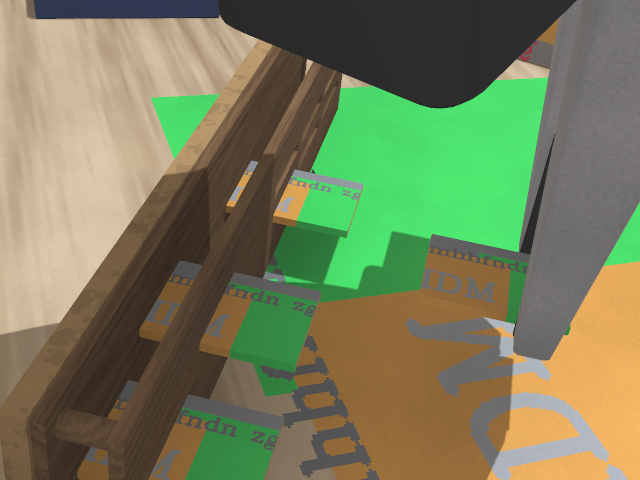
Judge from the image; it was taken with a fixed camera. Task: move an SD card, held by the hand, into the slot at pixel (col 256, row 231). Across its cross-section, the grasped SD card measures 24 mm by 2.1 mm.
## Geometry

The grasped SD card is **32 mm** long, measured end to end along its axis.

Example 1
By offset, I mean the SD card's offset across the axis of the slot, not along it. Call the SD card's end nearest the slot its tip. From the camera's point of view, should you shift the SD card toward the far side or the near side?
The far side

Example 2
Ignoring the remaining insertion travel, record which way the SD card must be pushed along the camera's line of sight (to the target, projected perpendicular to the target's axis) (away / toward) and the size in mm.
Away, 7 mm
